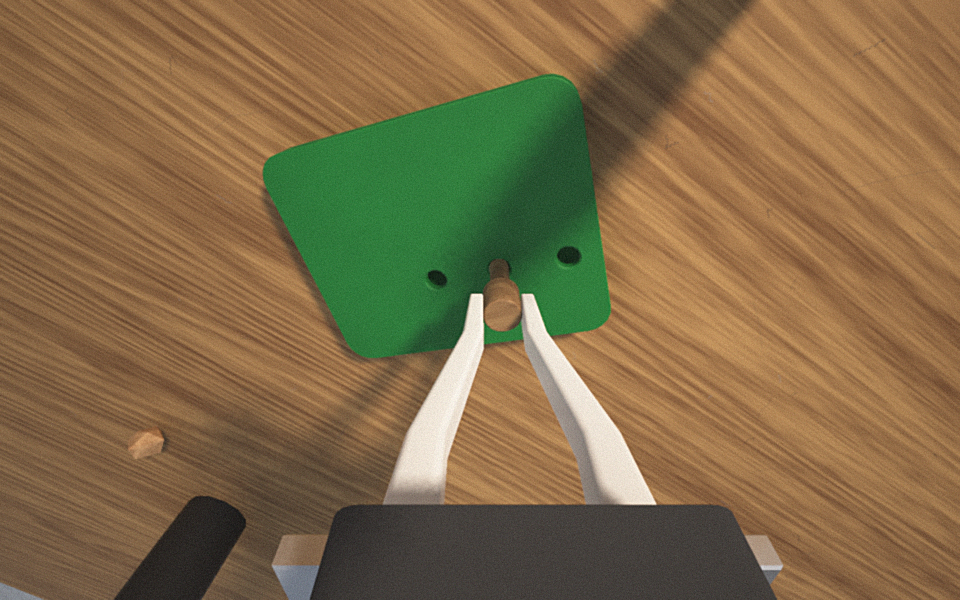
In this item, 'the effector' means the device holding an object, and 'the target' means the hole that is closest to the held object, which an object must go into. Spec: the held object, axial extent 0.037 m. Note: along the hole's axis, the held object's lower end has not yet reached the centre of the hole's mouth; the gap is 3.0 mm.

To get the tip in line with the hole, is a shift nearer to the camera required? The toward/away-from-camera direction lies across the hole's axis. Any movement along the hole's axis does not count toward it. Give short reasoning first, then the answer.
Tip at [498, 267], hole at [499, 269]
Gap along the axis ≈ 3.0 mm
Pushed straight in, it lands at [499, 263]
Its miss has a component of 5.7 px nearer to the camera
Scale that way ≈ 2.06 px/mm
Offset = 5.7 / 2.06 = 2.8 mm
So: no
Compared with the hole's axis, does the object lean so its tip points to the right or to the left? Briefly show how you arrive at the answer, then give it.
Tip at [498, 267]
30 mm back along its center line: [501, 306]
If it were straight, that would be at [489, 305]
The difference has a component of 12.2 px to the right
At about 2.75 px/mm, that's 12.2 / 2.75 = 4.4 mm
Its rear end leans asin(4.4 / 30) = 8° that way, so its tip points to the left
So: left
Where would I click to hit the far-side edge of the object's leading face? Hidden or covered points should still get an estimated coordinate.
[496, 275]
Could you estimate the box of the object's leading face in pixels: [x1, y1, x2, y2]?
[489, 258, 508, 275]
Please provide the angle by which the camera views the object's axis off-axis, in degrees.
28 degrees
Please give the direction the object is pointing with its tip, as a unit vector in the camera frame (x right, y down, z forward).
[0.00, -0.54, 0.84]
